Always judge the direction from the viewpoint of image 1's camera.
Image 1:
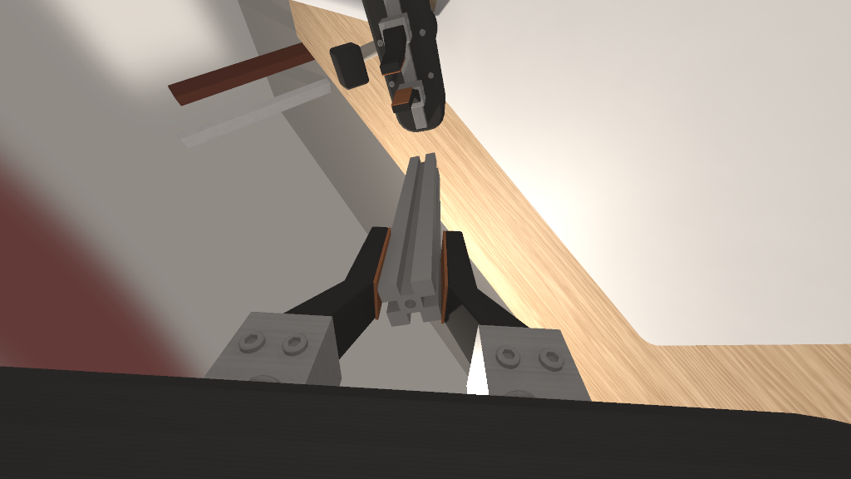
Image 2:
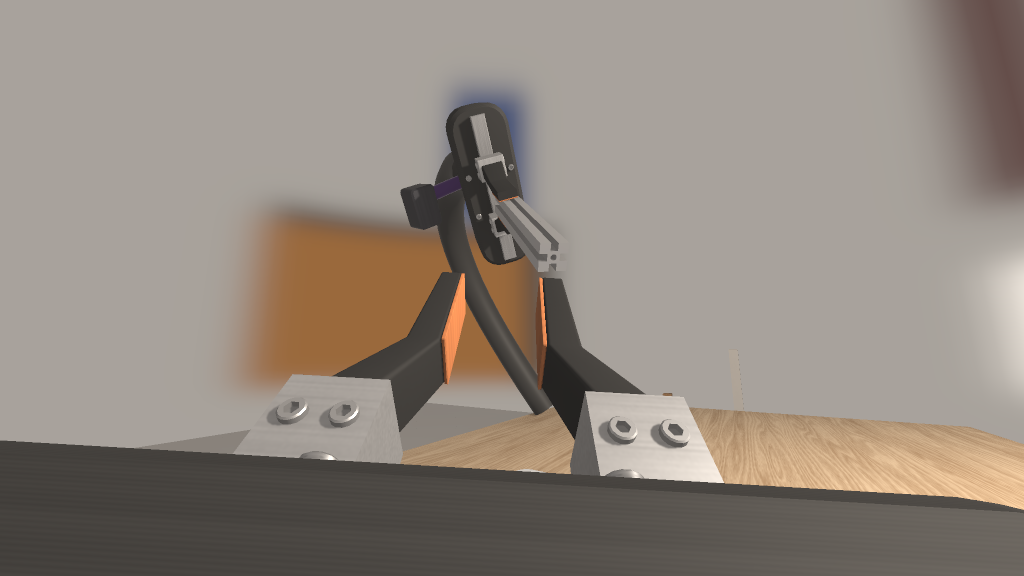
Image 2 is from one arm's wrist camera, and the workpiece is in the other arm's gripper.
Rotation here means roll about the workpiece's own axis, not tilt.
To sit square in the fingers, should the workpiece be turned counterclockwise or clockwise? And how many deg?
Clockwise, 15°
